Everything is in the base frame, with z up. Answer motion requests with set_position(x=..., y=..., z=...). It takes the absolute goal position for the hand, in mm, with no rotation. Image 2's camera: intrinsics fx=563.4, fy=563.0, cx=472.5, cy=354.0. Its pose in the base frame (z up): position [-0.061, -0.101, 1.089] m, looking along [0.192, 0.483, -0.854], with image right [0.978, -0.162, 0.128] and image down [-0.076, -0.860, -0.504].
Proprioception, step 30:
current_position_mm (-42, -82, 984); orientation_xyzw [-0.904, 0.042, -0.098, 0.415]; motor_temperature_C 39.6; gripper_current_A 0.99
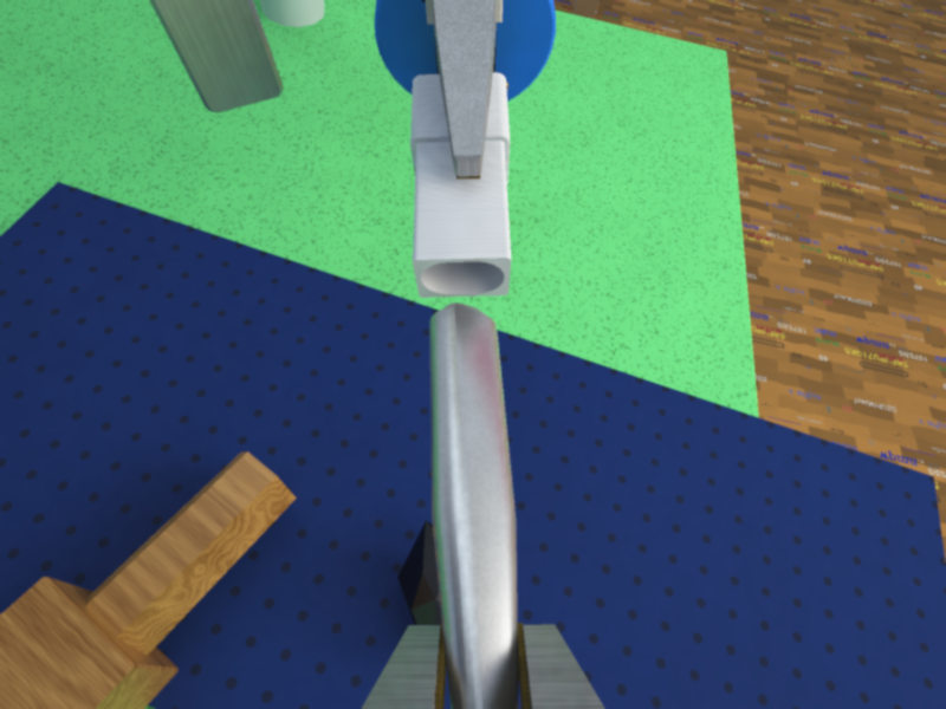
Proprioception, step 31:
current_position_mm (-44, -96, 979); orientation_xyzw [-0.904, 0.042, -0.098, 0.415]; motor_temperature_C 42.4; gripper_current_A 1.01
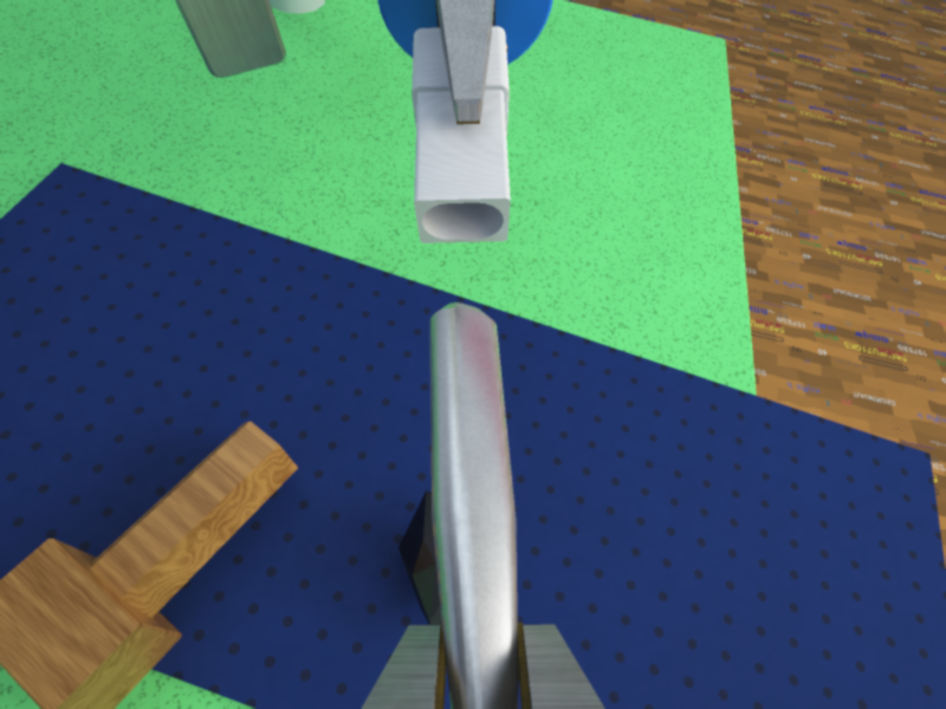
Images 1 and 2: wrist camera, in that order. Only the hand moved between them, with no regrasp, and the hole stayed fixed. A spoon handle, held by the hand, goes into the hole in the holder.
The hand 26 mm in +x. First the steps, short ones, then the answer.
Now at (-44, -96, 979)
Move by (26, 0, 0)
x: -44 + 26 = -18
y: -96 + 0 = -96
z: 979 + 0 = 979
Answer: set_position(x=-18, y=-96, z=979)
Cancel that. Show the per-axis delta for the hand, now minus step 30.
(-2, -14, -5)
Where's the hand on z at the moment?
979
